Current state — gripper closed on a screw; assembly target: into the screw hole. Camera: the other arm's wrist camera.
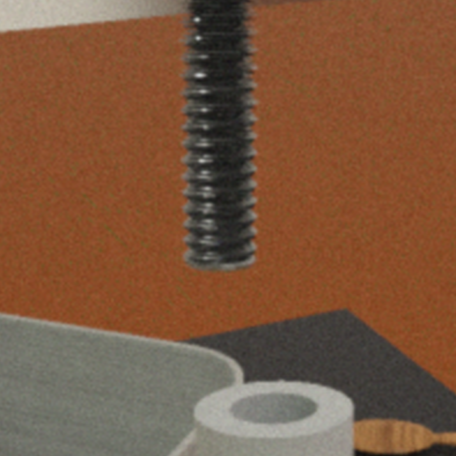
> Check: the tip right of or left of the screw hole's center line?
left

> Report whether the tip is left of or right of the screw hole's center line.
left

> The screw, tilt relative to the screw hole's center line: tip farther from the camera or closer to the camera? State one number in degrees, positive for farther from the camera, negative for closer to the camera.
0

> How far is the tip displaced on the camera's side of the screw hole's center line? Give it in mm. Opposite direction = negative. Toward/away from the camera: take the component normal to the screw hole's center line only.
-14.3

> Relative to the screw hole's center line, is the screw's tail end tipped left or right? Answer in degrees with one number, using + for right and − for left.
2

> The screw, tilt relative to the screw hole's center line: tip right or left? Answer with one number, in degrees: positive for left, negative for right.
2
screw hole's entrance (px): [273, 407]
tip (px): [220, 263]
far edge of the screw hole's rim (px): [272, 392]
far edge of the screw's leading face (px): [220, 254]
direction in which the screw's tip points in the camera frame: [-0.01, 0.90, 0.44]
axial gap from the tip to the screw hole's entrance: 11.4 mm
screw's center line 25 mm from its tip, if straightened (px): [208, 12]
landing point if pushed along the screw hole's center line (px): [224, 364]
